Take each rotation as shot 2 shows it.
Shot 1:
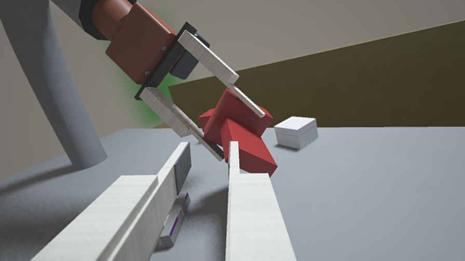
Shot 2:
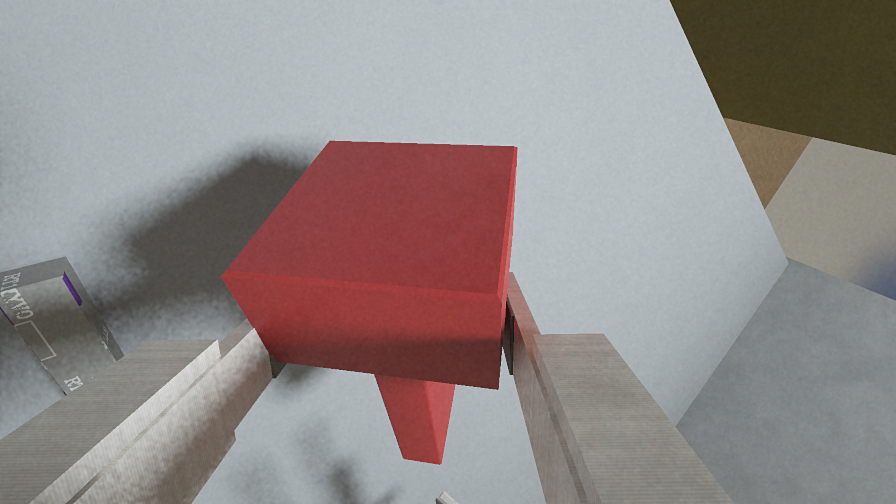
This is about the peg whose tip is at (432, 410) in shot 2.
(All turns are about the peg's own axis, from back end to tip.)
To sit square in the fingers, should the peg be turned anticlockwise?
yes
